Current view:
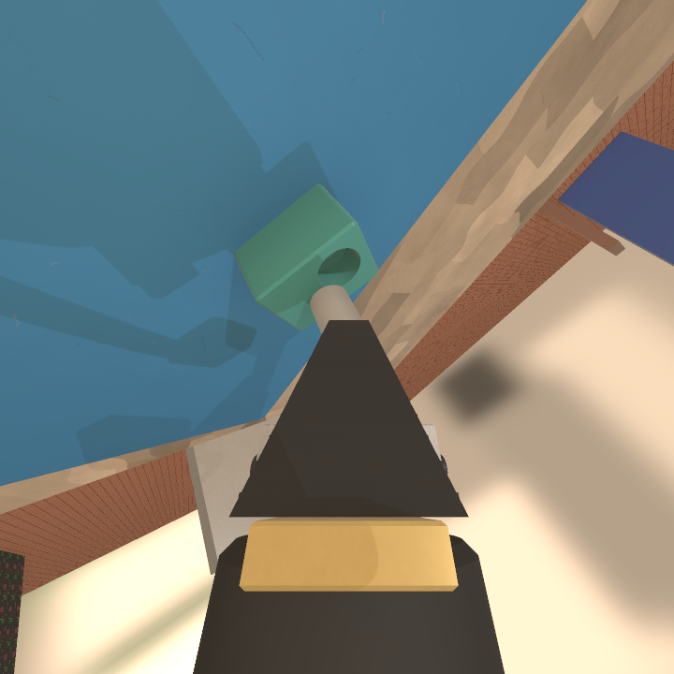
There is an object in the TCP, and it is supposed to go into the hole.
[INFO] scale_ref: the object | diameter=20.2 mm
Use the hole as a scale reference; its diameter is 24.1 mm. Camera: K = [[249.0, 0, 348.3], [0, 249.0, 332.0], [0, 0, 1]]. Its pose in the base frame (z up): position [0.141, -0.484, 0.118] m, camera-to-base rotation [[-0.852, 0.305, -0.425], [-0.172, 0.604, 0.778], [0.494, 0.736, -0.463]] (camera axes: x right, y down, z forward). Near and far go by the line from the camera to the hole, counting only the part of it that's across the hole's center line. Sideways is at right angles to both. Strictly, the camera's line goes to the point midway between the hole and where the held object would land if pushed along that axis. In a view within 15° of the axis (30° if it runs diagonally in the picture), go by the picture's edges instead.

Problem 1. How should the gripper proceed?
Swing the object's rear end 6 degrees to the right and 6 degrees away from the viewer, pivoting on its tip. Move the object 13.2 mm to the right and 8.5 mm toward the viewer. Then push it straight in.
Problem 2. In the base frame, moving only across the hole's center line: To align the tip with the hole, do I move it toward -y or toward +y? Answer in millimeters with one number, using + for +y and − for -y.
-14.3
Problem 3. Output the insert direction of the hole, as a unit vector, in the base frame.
[0.00, 0.00, -1.00]
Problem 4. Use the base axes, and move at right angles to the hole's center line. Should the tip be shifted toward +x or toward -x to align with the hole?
-x
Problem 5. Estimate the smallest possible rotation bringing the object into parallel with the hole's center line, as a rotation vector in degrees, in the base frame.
[-2, -8, 0]
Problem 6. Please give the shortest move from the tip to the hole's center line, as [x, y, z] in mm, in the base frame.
[-6.5, -14.3, 0.0]
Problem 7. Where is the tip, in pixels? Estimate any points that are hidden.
(327, 297)
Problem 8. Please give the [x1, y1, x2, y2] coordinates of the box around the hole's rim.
[317, 248, 360, 288]
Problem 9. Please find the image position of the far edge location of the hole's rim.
(347, 282)
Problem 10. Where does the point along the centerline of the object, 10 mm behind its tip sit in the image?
(334, 311)
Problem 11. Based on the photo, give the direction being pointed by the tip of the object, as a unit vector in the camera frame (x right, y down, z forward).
[-0.37, -0.75, 0.55]
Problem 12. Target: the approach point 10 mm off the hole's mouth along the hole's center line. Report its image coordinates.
(349, 282)
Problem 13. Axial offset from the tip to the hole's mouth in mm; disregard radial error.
3.0 mm
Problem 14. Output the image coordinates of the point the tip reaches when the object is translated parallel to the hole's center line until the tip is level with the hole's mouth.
(325, 293)
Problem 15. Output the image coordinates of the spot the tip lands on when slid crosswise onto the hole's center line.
(342, 273)
